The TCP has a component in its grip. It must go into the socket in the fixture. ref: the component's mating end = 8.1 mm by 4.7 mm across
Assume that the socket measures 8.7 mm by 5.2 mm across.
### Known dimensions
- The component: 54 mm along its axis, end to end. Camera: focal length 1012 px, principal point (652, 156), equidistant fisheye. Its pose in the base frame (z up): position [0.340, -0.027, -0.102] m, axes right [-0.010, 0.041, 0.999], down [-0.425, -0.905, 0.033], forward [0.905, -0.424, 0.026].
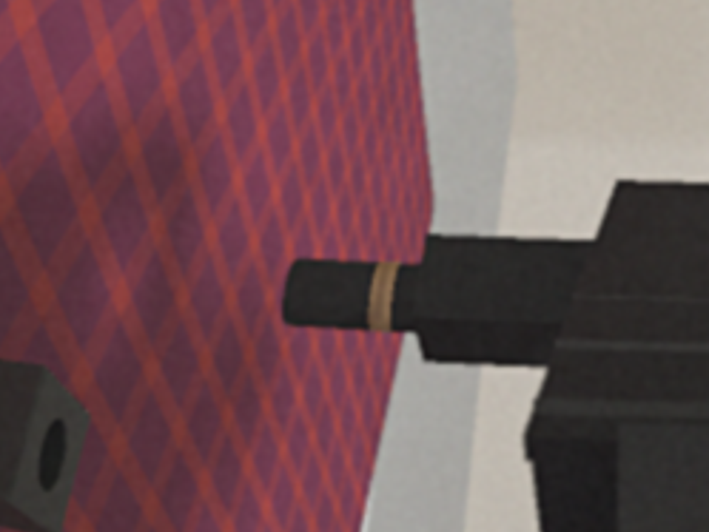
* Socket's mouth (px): (53, 454)
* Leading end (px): (290, 291)
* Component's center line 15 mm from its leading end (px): (430, 298)
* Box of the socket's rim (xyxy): [39, 419, 66, 489]
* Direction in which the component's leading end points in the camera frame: [-1.00, -0.03, -0.04]
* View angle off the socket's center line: 59°
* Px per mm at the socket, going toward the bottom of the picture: 8.6
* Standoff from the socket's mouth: 30.1 mm
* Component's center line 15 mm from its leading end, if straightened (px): (429, 299)
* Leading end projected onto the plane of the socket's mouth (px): (49, 272)

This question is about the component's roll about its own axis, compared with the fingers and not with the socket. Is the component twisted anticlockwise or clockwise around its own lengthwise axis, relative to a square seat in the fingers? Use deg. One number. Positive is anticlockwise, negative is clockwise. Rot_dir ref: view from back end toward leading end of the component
0

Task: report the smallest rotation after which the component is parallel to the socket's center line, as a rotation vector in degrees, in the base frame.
[0, -1, 0]

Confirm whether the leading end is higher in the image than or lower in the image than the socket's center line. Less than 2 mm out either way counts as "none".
Higher

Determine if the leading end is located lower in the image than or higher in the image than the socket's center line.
Higher

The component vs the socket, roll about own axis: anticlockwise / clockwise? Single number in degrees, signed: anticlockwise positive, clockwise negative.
-4

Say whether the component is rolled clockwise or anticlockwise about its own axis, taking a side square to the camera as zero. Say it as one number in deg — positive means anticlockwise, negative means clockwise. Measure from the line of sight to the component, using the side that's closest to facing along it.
-34

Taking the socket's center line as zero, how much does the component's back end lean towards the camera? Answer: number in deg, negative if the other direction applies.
-1

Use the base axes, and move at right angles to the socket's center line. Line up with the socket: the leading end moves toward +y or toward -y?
-y

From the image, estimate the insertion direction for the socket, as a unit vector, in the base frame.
[0.00, 0.00, -1.00]

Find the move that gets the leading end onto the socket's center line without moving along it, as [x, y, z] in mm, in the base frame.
[-10.1, -18.4, 0.0]
